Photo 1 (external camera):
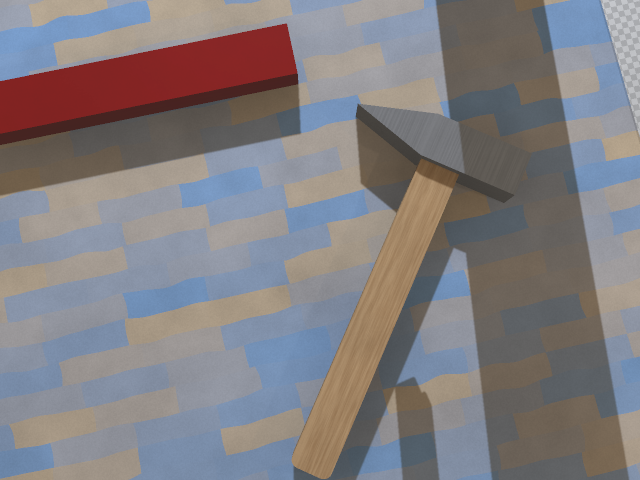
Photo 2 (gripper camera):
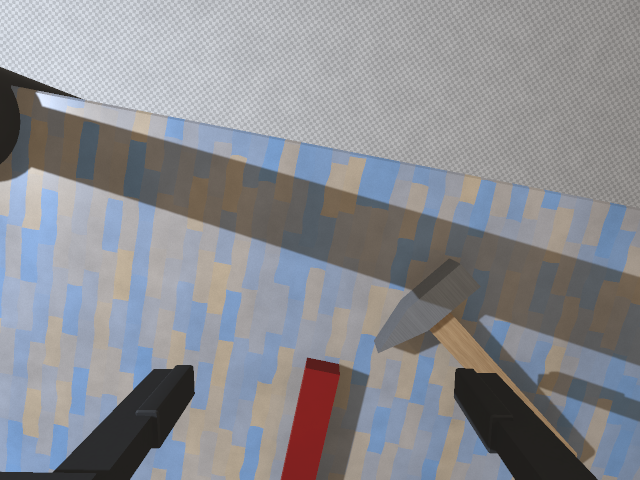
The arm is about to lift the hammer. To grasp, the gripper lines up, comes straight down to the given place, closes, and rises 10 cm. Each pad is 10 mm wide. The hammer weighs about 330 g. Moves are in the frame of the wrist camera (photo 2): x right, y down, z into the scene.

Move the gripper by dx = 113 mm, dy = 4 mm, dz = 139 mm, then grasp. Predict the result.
A finger hits the hammer on the way in.

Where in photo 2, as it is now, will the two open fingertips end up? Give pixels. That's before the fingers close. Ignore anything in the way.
[403, 313] and [530, 314]

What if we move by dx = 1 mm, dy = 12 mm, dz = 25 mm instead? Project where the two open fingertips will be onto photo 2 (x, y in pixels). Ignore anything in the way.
[217, 383] and [435, 386]

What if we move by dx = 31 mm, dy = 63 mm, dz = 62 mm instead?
[290, 448] and [466, 450]
